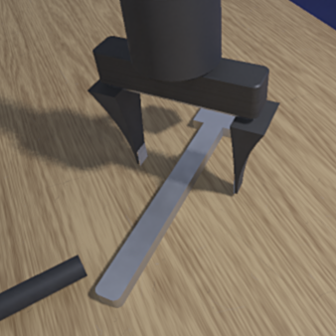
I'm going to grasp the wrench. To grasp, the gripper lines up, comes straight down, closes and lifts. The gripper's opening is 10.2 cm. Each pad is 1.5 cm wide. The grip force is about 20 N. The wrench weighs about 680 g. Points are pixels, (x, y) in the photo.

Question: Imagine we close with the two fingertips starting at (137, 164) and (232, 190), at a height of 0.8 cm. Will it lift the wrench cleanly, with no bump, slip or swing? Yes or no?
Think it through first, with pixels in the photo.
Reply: Way in: clear.
The fingers overlap it by 0.5 cm from their tips.
Width at the pads: 2.2 cm
Once gripped, the pads press on it head-on.
Weight: about 680 g
Center of mass: (186, 172), 0.8 cm horizontally from the middle of where it's gripped
The pads can hold that.
Answer: Yes
